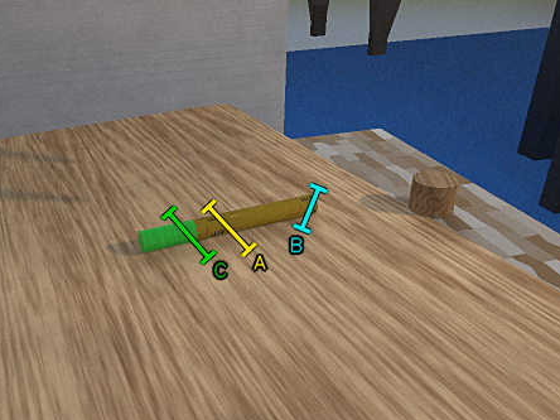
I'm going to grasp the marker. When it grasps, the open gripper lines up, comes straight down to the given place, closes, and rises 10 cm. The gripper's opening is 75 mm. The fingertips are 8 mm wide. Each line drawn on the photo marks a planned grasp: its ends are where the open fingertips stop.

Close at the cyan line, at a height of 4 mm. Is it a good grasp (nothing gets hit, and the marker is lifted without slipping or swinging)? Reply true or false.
false
